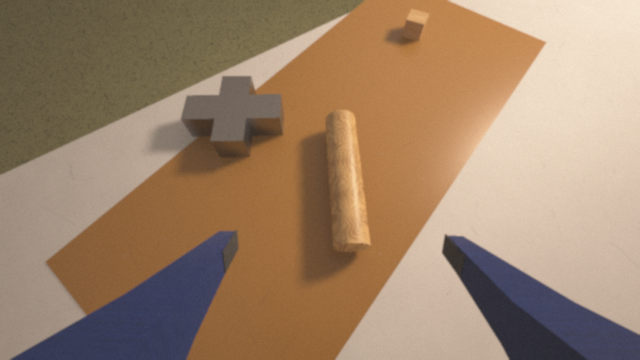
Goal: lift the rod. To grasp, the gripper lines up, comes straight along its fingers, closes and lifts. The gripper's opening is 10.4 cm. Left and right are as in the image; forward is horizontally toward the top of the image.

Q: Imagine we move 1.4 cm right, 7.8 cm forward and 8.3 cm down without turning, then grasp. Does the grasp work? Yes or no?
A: Yes
